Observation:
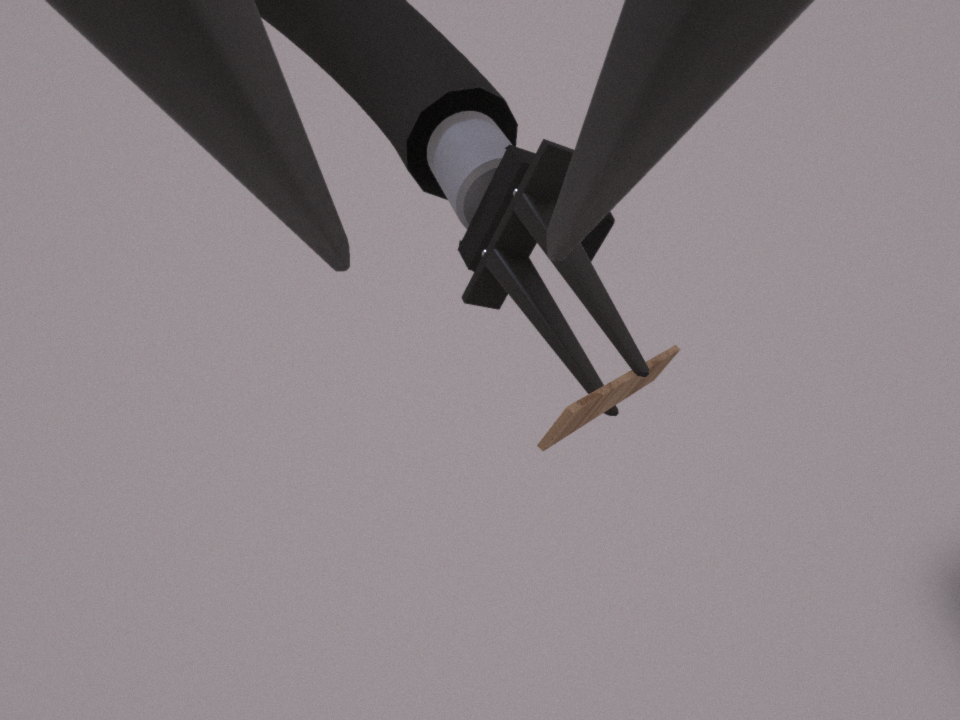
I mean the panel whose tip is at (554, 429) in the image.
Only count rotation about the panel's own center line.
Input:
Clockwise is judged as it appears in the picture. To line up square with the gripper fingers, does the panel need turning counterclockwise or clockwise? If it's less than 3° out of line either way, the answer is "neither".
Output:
neither
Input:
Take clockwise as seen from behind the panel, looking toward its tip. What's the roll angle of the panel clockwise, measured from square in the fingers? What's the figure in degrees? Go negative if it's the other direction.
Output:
-2
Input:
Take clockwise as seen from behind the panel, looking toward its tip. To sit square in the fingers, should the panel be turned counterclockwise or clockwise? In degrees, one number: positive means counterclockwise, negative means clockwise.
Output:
-2
